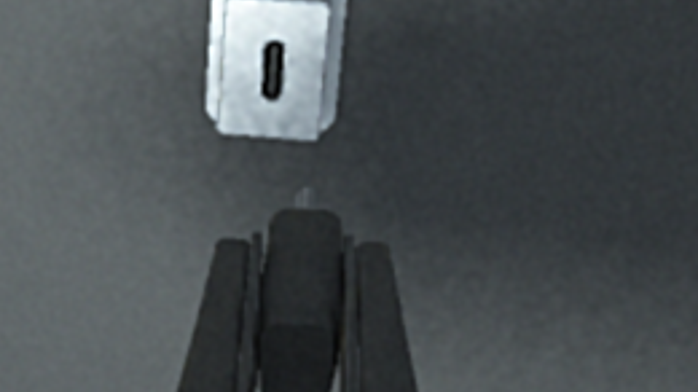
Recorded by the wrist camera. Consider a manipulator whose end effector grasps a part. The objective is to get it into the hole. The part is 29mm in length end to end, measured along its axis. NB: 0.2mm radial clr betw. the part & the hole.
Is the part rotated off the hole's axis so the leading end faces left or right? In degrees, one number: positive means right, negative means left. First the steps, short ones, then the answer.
Leading end at [307, 221]
20 mm back along its center line: [300, 317]
If it were straight, that would be at [303, 322]
The difference has a component of 3.5 px left
At about 10.75 px/mm, that's 3.5 / 10.75 = 0.3 mm
Its back end leans asin(0.3 / 20) = 1° that way, so its leading end points right
So: 1
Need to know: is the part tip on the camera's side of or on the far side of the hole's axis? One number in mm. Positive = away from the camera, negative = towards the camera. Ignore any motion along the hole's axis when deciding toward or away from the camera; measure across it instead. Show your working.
Leading end at [307, 221], hole at [272, 70]
Gap along the axis ≈ 34.2 mm
Pushed straight in, it lands at [312, 98]
Its miss has a component of 24.6 px away from the camera
Scale that way ≈ 7.08 px/mm
Offset = 24.6 / 7.08 = 3.5 mm
So: 3.5
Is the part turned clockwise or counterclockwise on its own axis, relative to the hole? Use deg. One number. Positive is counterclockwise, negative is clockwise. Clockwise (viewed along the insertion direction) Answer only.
3
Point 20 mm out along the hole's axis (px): [265, 134]
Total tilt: 2°
